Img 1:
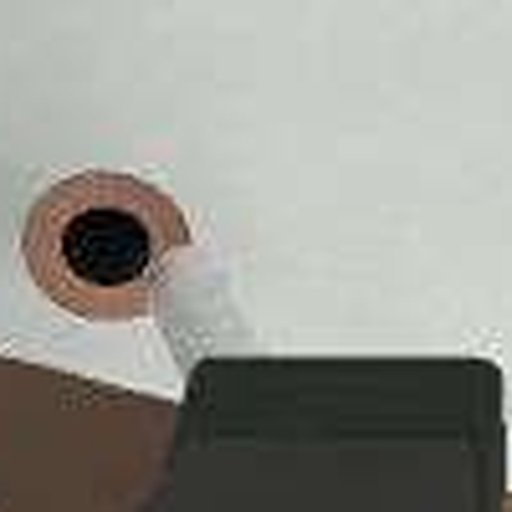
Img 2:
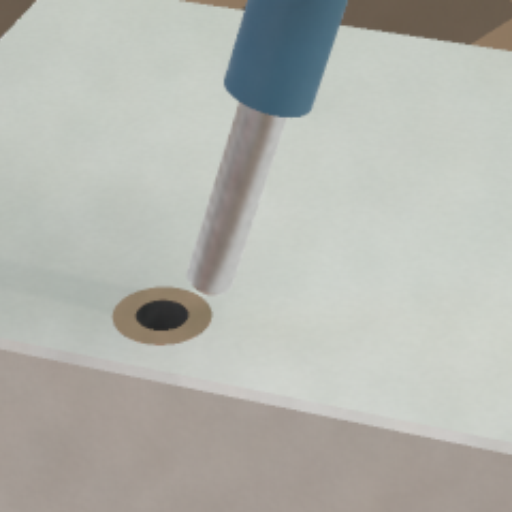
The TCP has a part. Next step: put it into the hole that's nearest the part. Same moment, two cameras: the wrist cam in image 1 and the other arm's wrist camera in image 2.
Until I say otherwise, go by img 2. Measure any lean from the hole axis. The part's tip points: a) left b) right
a
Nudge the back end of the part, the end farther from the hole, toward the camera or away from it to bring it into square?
Toward the camera
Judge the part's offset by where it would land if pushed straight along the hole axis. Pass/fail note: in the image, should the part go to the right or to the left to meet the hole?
To the left
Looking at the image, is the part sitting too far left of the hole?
No
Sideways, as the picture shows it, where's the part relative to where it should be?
Too far right
